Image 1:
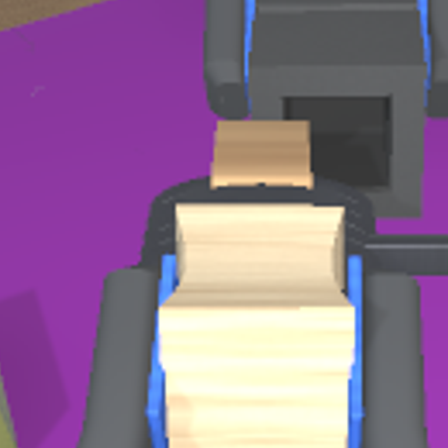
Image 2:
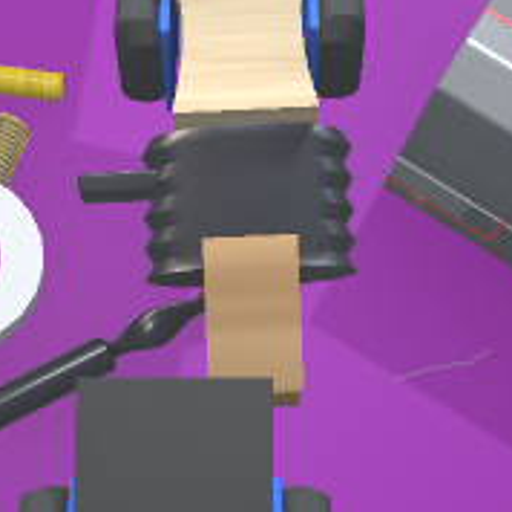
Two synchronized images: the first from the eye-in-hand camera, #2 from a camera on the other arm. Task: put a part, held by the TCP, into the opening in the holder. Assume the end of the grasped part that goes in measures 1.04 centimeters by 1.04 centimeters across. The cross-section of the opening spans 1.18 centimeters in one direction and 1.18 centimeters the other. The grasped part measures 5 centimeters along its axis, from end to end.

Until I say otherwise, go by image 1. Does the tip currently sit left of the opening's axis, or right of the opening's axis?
left
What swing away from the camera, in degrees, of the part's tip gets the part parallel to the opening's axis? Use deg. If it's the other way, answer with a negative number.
-8
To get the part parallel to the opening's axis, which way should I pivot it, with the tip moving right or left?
right
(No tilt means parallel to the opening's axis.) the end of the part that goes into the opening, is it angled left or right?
left
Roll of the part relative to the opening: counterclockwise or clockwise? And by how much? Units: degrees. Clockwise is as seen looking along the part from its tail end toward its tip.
clockwise, 2 degrees
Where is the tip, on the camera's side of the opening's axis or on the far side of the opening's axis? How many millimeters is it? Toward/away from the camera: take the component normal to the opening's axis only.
far side, 2.0 mm
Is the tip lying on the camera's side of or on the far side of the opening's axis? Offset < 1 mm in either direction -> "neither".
far side
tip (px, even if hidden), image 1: (263,161)
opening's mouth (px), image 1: (337,145)
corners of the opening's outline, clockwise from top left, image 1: (285,100), (389,99), (387,188), (288,189)
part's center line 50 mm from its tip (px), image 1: (258,385)
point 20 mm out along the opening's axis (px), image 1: (338,238)
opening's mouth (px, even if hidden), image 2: (178,405)
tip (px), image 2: (255,401)
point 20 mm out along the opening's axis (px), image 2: (179,237)
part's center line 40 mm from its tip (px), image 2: (242,53)
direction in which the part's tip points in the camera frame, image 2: [0.04, 1.00, -0.04]
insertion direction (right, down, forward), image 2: [0.00, 0.98, -0.17]
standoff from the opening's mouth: 1.0 mm
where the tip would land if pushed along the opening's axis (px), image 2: (256,409)
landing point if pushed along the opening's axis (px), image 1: (263,157)
